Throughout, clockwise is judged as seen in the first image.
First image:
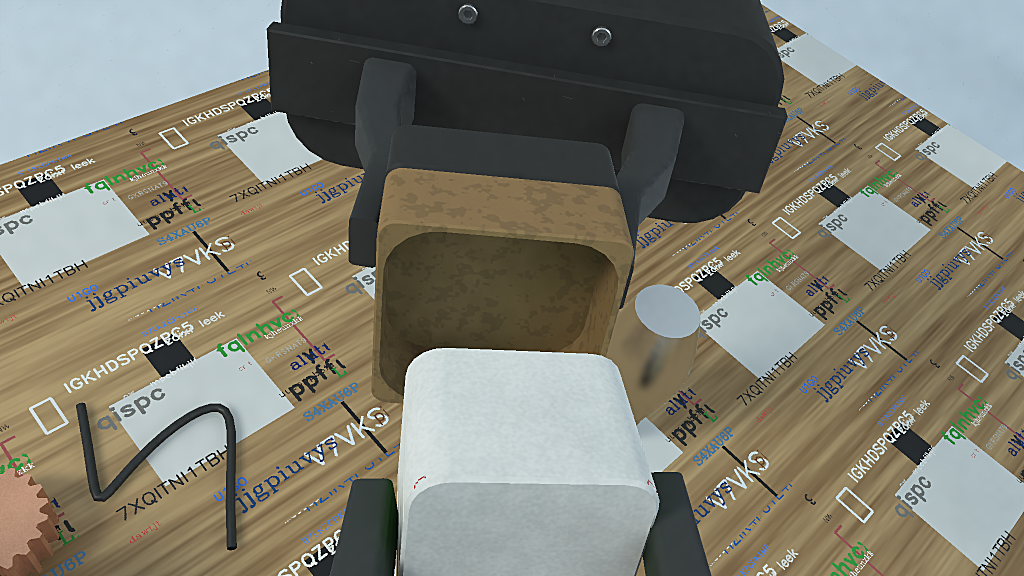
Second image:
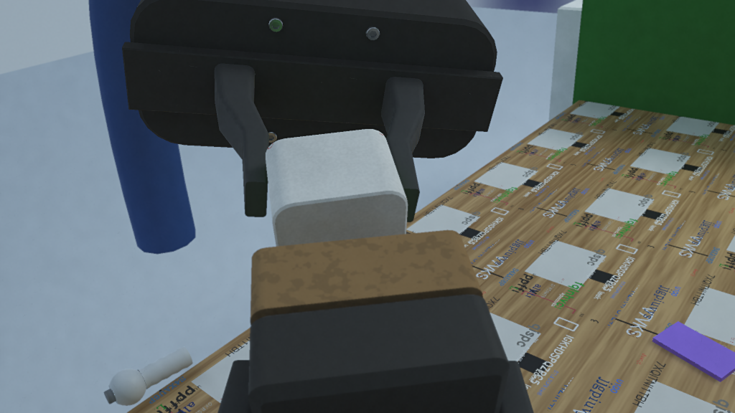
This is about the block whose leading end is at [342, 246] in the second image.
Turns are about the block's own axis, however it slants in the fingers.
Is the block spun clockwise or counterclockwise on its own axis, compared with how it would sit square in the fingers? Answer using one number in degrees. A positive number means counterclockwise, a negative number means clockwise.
-9
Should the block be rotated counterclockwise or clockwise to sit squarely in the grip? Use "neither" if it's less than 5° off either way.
Counterclockwise
